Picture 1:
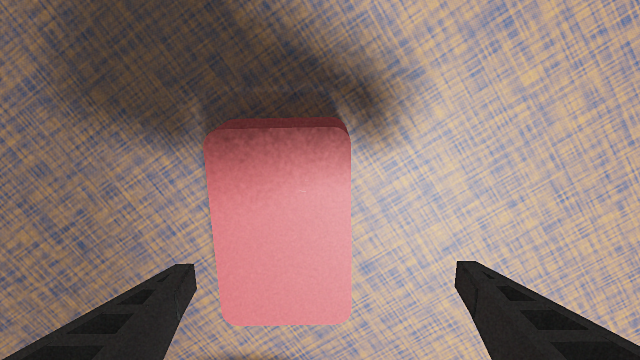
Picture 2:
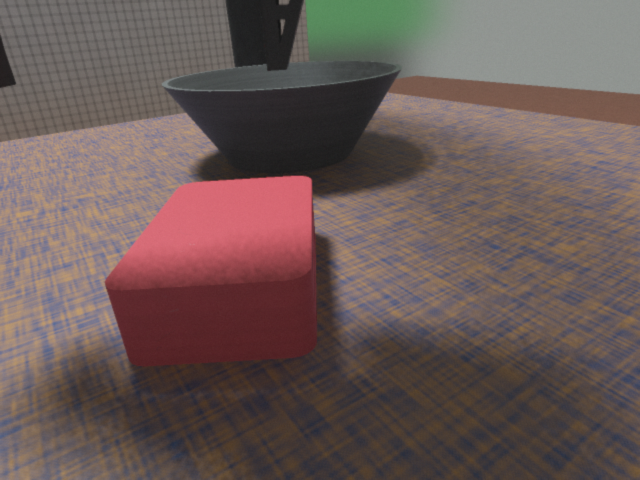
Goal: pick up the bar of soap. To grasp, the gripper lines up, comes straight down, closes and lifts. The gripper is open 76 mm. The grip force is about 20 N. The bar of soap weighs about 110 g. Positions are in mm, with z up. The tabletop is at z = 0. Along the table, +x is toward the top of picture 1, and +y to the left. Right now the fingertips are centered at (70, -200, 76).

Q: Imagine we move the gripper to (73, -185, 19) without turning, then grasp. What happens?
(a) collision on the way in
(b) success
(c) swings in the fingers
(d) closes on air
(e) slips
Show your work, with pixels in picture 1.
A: Open fingertips: (200, 199) and (378, 197)
Their height above the table: 19 mm
Way in: clear.
The fingers overlap it by 7 mm from their tips.
Width at the pads: 58 mm
Once gripped, the pads press on it head-on.
Weight: about 110 g
Center of mass: (284, 221), 13 mm horizontally from the middle of where it's gripped
The pads can hold that.
Answer: b
